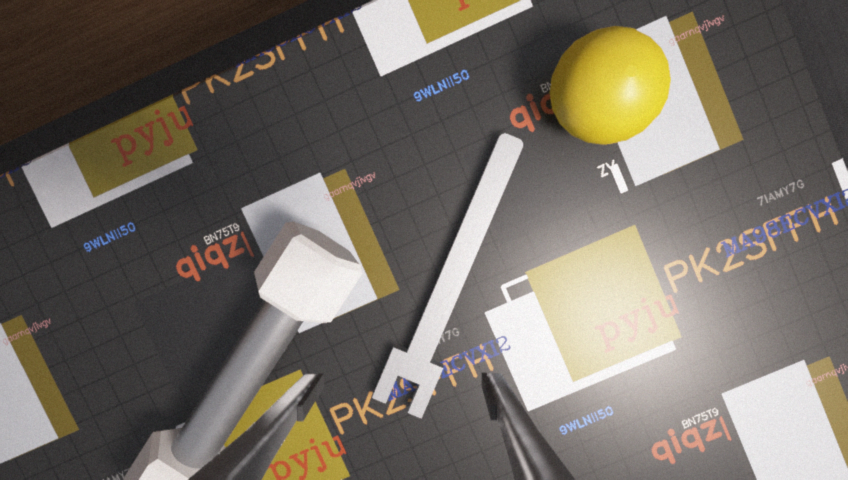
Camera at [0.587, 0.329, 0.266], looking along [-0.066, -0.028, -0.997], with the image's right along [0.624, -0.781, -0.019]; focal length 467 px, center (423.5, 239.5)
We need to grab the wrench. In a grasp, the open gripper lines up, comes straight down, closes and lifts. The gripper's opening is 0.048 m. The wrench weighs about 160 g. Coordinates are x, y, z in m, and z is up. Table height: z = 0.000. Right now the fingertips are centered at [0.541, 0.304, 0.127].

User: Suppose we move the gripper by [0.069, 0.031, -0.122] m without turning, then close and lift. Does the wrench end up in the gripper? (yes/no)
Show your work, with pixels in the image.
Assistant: Open fingertips: [406, 170] and [493, 169]
Their height above the table: 0.005 m
Way in: a finger hits the wrench at [496, 172].
Answer: no

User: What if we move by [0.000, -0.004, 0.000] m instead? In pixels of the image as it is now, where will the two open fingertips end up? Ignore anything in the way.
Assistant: [334, 388] and [491, 387]

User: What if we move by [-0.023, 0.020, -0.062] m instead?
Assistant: [287, 340] and [396, 339]

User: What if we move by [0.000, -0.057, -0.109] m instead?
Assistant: [453, 370] and [542, 370]

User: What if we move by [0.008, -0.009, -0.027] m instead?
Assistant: [373, 350] and [506, 349]

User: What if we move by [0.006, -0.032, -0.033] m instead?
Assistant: [421, 388] and [549, 387]

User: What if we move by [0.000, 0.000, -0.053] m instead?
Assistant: [353, 333] and [468, 332]

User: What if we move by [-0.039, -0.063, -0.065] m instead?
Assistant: [413, 478] and [519, 478]
